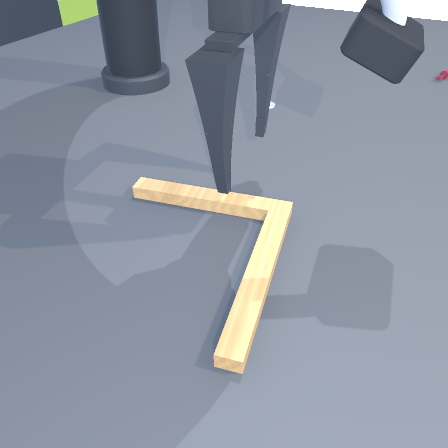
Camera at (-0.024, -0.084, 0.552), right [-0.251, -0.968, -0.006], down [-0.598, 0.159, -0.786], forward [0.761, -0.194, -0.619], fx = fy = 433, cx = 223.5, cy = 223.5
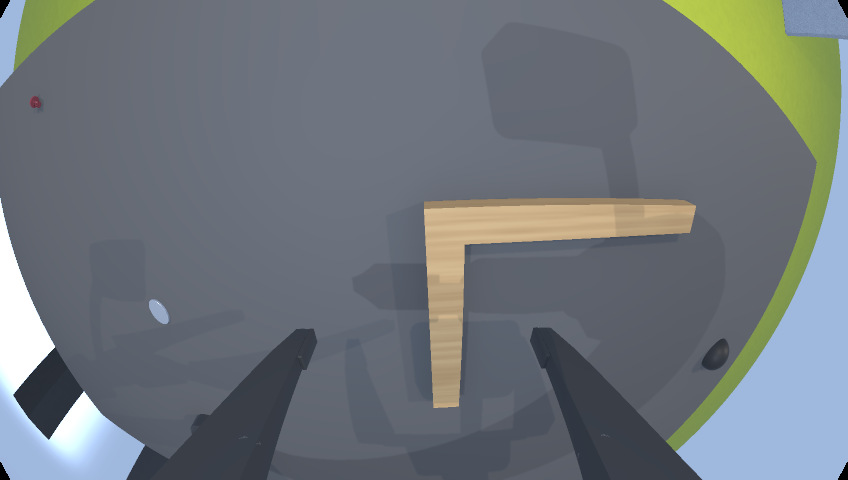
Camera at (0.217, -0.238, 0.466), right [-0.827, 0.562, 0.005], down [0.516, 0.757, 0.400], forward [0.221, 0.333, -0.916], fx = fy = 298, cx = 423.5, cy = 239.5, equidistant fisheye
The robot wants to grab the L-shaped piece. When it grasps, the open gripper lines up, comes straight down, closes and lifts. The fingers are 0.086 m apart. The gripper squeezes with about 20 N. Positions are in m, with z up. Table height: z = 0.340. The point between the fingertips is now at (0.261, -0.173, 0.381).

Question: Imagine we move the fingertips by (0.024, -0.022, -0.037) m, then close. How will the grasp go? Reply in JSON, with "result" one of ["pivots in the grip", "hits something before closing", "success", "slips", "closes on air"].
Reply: {"result": "hits something before closing"}

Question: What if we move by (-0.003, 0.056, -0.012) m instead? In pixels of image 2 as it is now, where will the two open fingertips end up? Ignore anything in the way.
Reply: (406, 385) and (564, 374)

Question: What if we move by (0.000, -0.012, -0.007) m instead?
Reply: (301, 303) and (514, 304)

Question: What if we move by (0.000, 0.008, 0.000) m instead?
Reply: (329, 346) and (538, 344)
